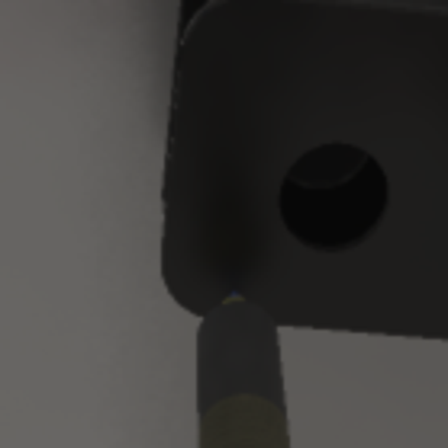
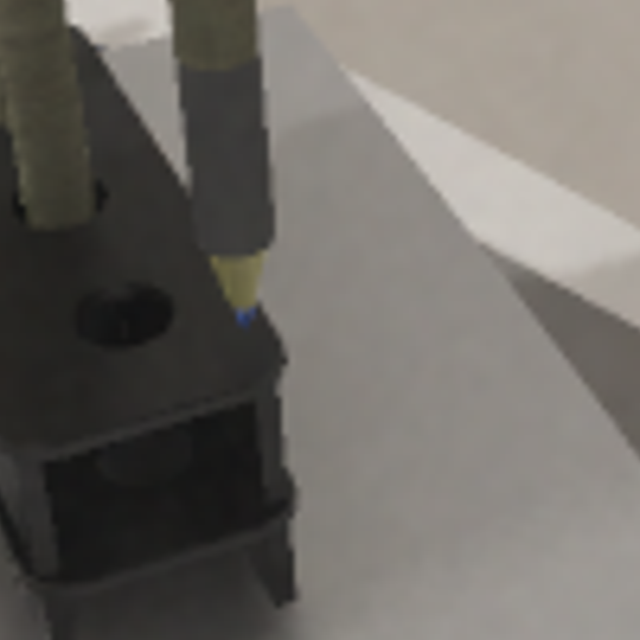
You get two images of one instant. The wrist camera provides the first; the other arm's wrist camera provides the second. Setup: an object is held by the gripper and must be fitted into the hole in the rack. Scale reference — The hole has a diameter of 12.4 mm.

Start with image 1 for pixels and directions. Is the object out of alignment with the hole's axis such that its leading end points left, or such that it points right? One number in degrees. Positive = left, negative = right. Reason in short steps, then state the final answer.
Leading end at [234, 296]
30 mm back along its center line: [241, 401]
If it were straight, that would be at [241, 401]
The difference has a component of 0.0 px right
At about 9.68 px/mm, that's 0.0 / 9.68 = 0.0 mm
Its rear end leans asin(0.0 / 30) = 0° that way
So: 0

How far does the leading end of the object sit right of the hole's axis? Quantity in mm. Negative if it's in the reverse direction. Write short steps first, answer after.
Leading end at [234, 296], hole at [333, 198]
Gap along the axis ≈ 1.4 mm
Pushed straight in, it lands at [234, 291]
Its miss has a component of 110.8 px left
Scale that way ≈ 8.79 px/mm
Offset = 110.8 / 8.79 = 12.6 mm
So: -12.6

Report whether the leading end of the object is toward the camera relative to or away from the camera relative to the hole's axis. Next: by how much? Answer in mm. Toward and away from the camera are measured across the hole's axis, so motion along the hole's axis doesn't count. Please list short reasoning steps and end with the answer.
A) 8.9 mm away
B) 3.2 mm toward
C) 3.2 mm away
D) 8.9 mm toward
Image 1: leading end at [234, 296], hole at [333, 198]
Image 2: leading end at [244, 325], hole at [123, 315]
Let g be the gap along the axis, d the offset away from image 1's camera, and s the offset to the right in image 1
s ≈ -12.6 mm
In image 1 it looks 7.9 mm out along the axis: 0.32 g + 0.95 d + 0.08 s = 7.9
In image 2 it looks -3.2 mm out along the axis: 0.78 g + 0.29 d + 0.55 s = -3.2
Solving: g = 1.5 mm, d = 8.9 mm
So: A

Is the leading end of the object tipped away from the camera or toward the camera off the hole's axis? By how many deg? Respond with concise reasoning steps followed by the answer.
If it were straight, the object would be seen about 21° from end-on
It's seen about 21° from end-on
Its rear end leans 21 - 21 = 0°
So: 0°

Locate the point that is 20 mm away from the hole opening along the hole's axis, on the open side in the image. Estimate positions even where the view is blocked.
[346, 260]

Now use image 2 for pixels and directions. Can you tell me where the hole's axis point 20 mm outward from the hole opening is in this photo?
[104, 181]

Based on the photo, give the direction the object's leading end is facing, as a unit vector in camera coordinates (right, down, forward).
[0.09, 0.59, 0.80]

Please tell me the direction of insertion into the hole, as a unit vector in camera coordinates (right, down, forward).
[0.09, 0.59, 0.80]

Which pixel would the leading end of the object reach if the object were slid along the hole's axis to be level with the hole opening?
[245, 335]
